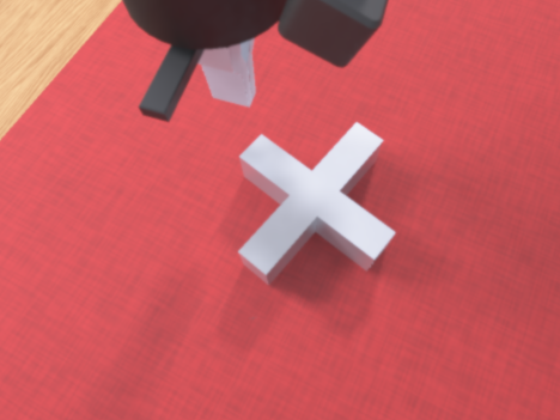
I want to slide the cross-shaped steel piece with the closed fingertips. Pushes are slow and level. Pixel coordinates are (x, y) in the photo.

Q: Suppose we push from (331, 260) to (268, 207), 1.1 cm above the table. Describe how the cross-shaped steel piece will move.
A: It slides, and turns clockwise by about 30° (seen from above).
